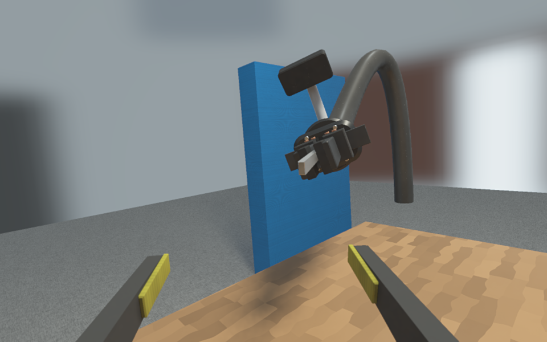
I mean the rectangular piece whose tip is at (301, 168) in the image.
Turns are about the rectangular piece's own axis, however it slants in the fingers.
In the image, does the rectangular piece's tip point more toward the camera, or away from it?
toward
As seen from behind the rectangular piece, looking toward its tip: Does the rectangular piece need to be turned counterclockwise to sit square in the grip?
no
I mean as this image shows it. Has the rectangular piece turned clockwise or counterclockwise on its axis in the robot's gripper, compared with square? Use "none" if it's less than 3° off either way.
clockwise
